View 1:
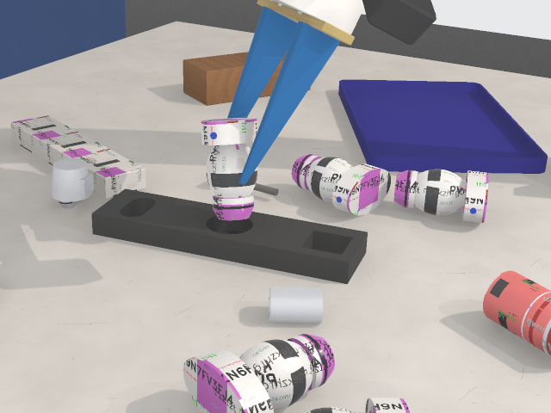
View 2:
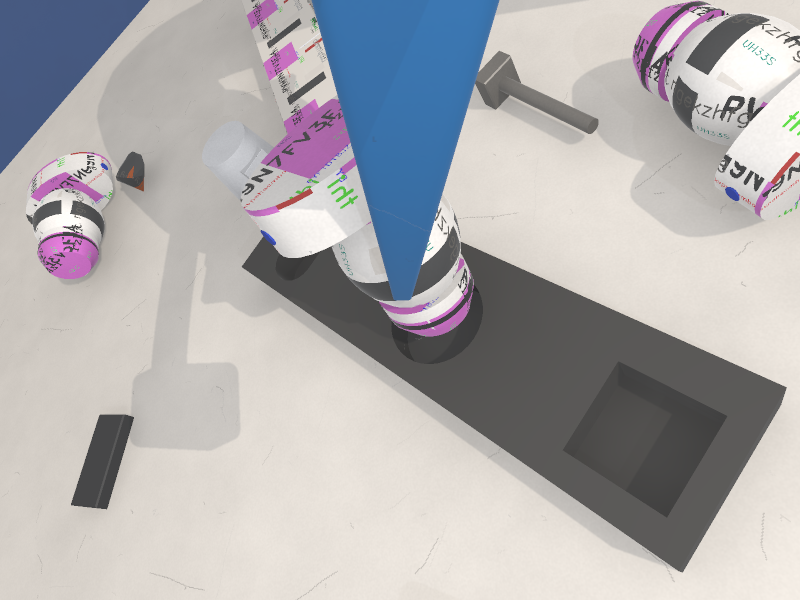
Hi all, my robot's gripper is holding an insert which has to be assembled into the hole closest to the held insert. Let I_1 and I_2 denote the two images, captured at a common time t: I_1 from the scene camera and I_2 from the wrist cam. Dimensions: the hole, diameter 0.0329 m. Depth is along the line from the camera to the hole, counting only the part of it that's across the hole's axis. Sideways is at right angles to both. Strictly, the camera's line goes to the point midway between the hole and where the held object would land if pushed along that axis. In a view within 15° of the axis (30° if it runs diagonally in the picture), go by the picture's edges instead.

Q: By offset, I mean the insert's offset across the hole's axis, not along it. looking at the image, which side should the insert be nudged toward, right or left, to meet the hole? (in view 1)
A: left
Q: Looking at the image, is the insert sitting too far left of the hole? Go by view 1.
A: No
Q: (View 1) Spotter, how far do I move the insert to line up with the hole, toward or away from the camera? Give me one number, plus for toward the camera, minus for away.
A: +0.8 mm
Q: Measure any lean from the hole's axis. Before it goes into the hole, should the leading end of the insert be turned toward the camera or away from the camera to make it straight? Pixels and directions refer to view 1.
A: away
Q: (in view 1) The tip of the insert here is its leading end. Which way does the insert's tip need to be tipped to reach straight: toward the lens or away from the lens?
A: Away from the lens, by 16°.
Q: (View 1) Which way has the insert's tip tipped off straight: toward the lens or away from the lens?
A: Toward the lens, by 16°.
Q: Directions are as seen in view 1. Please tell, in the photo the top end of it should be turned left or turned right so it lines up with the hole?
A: right
